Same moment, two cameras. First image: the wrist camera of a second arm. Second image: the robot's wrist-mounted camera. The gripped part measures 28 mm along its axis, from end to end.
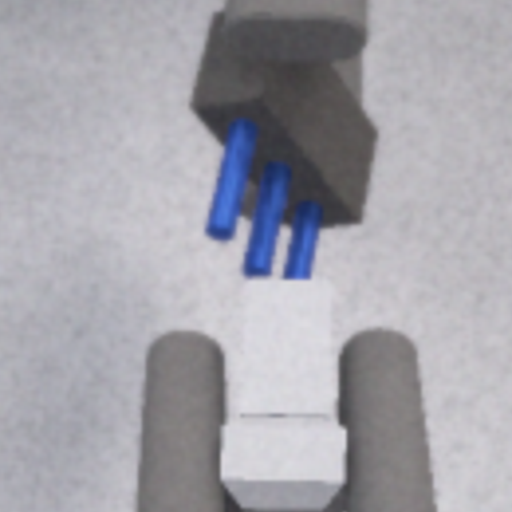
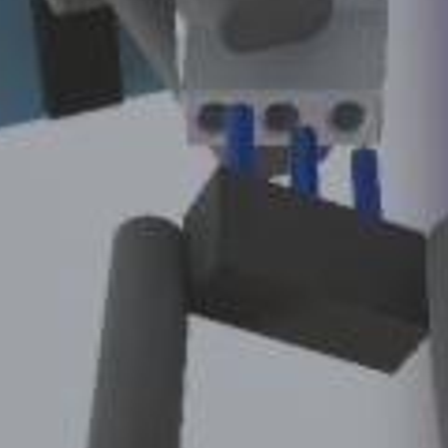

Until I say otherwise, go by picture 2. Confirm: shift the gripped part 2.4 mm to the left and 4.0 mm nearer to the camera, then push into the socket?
No. That move goes the wrong way. Tilt the gripped part's rear end 8.2° nearer to the camera, pivoting on its leading end. Turn it 26.9° anticlockwise, as seen from its rear end. Move the gripped part 2.4 mm to the left and 4.0 mm further from the camera. Then guide it straight in.

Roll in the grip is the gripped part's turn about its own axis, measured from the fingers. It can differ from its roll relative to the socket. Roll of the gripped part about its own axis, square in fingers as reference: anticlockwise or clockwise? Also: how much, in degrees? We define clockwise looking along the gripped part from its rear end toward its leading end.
clockwise, 26.9°
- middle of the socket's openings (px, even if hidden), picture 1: (290, 335)
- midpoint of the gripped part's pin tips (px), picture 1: (255, 273)
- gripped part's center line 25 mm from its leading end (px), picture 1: (295, 89)
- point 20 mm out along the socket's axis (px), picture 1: (296, 174)
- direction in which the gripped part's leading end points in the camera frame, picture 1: [-0.18, 0.85, -0.50]
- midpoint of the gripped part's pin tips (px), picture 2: (302, 134)
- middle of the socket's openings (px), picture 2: (282, 119)
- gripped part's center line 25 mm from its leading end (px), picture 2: (308, 302)
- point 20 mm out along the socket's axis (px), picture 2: (283, 224)
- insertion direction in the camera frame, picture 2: [-0.01, -0.59, 0.80]
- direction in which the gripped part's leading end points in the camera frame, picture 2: [-0.02, -0.70, 0.71]
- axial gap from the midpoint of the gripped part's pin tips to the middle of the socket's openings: 8.7 mm
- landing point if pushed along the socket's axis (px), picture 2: (301, 92)
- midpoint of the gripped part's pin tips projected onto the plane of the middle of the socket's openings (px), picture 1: (252, 345)

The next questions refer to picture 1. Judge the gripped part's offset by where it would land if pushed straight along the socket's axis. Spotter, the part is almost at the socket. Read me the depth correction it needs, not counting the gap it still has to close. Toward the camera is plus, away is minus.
+2.5 mm

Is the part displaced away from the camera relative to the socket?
Yes

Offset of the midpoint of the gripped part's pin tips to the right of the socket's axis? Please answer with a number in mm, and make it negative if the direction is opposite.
-4.0
